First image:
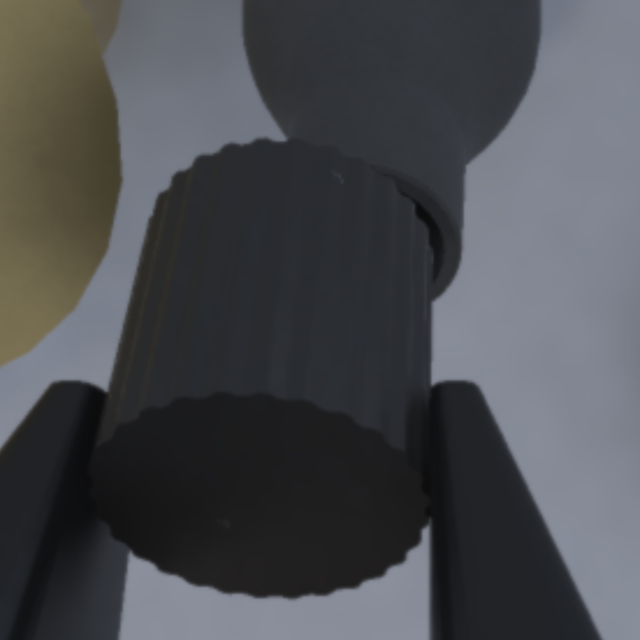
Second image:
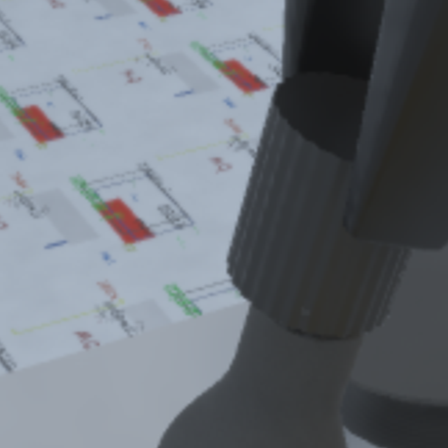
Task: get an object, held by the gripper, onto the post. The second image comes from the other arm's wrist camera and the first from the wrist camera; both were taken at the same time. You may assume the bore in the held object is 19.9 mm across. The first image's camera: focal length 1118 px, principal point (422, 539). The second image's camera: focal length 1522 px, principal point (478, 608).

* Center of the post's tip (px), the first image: (365, 250)
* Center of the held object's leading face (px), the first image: (291, 261)
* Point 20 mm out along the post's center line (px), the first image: (346, 406)
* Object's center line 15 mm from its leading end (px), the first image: (275, 389)
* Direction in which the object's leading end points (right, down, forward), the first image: [0.01, -0.81, 0.58]
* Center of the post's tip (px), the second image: (313, 302)
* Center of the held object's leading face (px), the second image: (308, 284)
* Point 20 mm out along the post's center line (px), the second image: (350, 192)
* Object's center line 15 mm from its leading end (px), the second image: (337, 196)
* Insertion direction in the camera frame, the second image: [-0.34, 0.65, 0.68]
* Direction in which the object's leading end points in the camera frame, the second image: [-0.34, 0.68, 0.65]
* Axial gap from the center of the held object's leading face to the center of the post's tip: 7.6 mm
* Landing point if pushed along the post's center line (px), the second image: (295, 325)
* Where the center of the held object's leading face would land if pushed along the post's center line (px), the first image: (301, 206)
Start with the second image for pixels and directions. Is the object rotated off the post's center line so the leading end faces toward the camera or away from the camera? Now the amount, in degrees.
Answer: Toward, 2°
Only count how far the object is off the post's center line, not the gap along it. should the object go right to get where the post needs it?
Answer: yes
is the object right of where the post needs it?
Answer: no
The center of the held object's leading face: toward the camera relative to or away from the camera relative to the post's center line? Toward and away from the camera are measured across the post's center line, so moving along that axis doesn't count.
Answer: Toward
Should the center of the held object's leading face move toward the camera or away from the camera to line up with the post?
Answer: Away
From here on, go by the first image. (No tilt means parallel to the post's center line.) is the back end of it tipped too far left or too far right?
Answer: right
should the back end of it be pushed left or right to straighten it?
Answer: left
